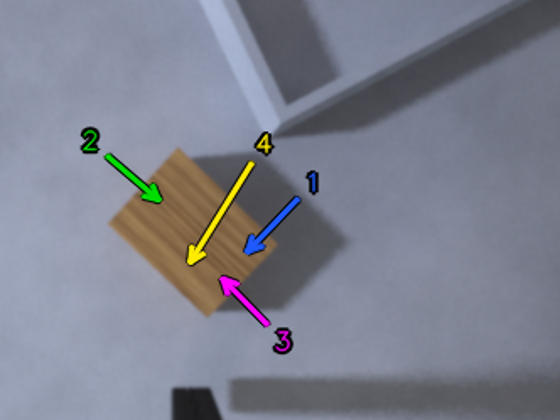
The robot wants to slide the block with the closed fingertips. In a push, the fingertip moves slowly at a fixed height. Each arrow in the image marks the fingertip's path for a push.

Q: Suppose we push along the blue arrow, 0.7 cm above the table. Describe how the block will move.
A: It slides, and turns clockwise by about 25° (seen from above).
